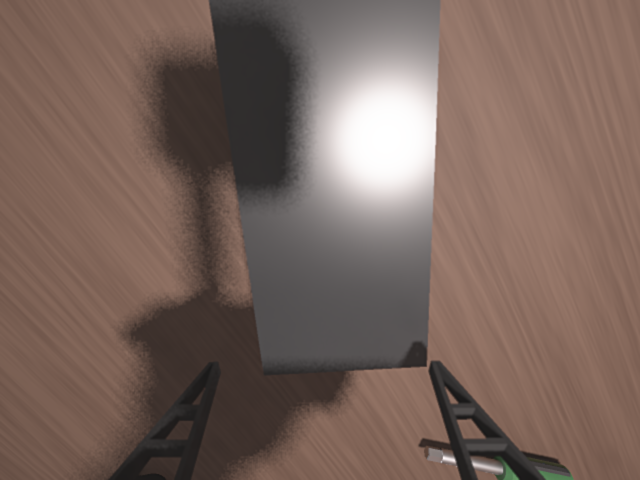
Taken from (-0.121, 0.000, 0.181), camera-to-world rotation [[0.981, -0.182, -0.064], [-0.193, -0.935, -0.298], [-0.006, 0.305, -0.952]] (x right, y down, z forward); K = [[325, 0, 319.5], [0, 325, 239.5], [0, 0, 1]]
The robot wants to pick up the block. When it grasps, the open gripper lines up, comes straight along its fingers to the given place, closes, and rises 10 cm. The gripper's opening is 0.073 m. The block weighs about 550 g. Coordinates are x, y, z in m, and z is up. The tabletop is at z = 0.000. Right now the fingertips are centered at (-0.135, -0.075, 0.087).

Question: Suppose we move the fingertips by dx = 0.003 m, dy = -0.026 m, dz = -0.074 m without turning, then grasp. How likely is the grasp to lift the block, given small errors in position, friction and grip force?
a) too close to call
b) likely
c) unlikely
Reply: c

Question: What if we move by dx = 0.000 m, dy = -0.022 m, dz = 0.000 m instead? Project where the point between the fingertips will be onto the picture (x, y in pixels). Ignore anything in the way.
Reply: (335, 416)

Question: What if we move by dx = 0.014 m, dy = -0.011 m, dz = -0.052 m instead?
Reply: (353, 310)
